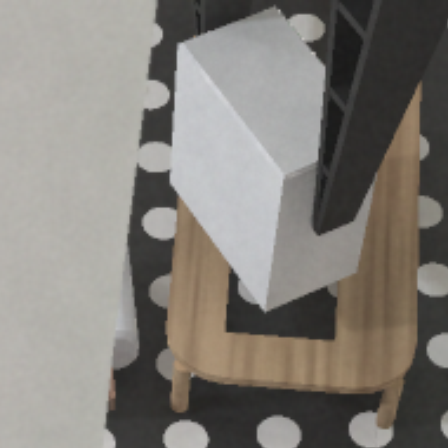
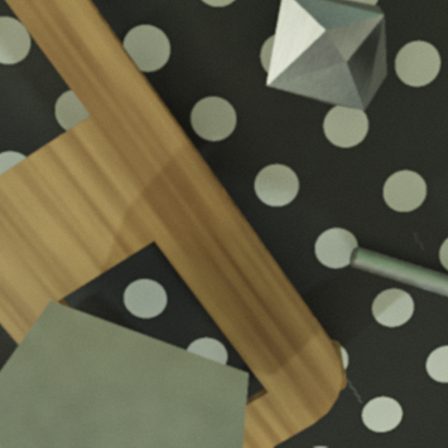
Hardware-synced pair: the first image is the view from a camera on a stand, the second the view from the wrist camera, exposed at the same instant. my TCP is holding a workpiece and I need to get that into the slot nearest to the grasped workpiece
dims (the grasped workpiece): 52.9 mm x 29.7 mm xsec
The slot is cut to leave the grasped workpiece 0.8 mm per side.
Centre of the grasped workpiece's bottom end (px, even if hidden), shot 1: (261, 228)
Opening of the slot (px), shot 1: (284, 261)
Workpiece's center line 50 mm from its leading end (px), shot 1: (279, 93)
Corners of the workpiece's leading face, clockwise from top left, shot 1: (173, 185), (257, 151), (351, 273), (265, 310)
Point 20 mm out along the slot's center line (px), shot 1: (292, 212)
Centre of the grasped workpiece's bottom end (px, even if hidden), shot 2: (131, 383)
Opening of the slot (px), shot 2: (165, 347)
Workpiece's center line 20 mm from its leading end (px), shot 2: (113, 434)
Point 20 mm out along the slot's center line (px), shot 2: (152, 391)
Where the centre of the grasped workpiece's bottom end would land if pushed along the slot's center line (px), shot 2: (140, 359)
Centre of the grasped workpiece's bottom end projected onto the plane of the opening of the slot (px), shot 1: (257, 256)
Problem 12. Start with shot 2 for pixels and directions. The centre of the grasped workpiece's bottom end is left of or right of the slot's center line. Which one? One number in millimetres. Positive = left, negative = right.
5.6
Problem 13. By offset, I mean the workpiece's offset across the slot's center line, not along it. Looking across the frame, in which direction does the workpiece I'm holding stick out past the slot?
To the left.
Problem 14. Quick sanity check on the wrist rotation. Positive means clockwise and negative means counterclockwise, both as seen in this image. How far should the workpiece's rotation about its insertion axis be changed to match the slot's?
34°
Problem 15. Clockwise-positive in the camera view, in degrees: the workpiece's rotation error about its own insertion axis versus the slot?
-34°
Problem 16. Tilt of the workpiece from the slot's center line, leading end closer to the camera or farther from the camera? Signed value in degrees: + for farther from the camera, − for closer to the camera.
0
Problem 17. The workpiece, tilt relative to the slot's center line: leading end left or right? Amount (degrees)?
0 degrees
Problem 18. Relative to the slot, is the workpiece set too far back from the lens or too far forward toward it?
Too far back from the lens, 5.5 mm.
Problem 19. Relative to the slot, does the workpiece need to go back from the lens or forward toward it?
Forward toward the lens, 5.5 mm.
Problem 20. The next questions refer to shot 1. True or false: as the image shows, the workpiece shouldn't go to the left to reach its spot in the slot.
True
